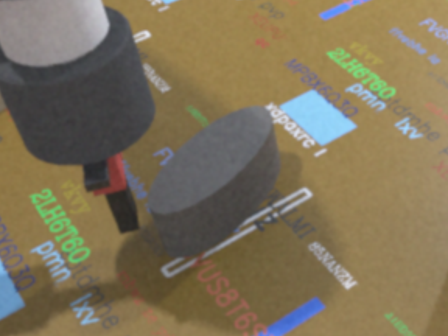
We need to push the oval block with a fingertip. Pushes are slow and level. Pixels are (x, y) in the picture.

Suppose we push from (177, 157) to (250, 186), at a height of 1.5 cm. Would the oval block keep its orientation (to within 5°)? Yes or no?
No
